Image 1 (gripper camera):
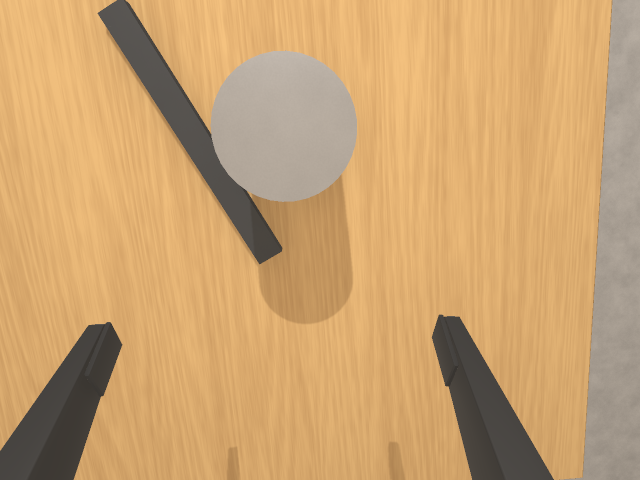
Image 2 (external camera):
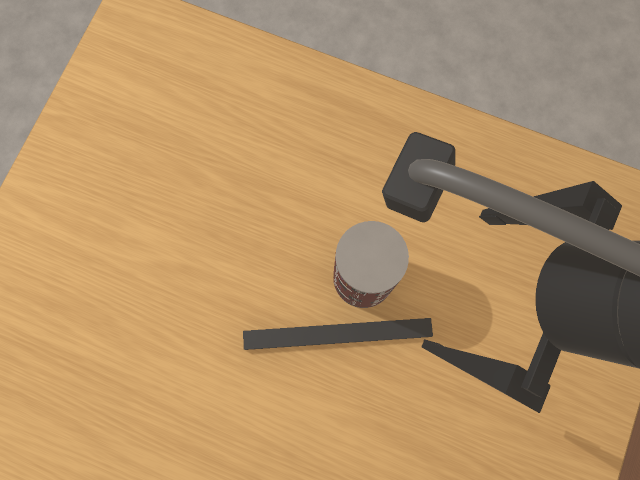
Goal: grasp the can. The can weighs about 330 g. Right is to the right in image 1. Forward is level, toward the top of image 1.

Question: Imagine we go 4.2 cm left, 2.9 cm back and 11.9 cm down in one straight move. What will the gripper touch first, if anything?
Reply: Nothing
